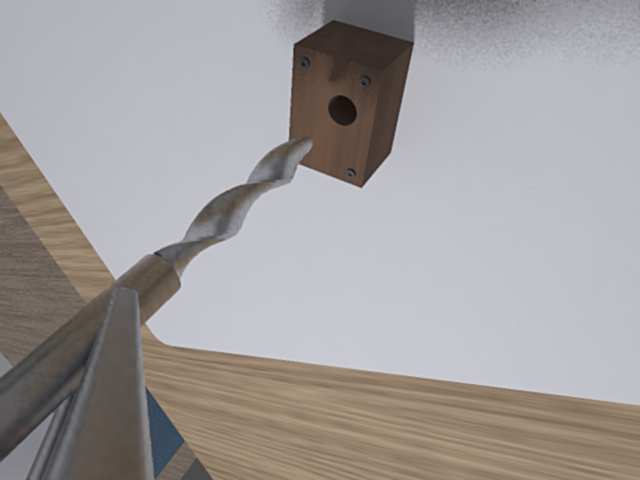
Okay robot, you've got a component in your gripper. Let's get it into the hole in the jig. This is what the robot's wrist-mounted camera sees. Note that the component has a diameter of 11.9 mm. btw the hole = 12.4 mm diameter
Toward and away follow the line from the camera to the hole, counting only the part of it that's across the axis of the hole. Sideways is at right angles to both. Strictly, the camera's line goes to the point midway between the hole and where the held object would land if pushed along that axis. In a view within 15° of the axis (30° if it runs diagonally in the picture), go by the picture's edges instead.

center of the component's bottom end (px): (301, 147)
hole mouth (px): (342, 110)
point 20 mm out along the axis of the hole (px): (317, 133)
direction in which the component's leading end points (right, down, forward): [0.47, -0.57, 0.67]
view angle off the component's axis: 42 degrees
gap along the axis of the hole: 31 mm
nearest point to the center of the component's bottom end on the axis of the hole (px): (301, 147)
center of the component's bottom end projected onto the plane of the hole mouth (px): (342, 110)
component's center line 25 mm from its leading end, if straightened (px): (261, 183)

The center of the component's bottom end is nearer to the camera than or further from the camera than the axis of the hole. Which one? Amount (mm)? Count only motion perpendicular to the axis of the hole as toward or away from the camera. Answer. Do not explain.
0 mm
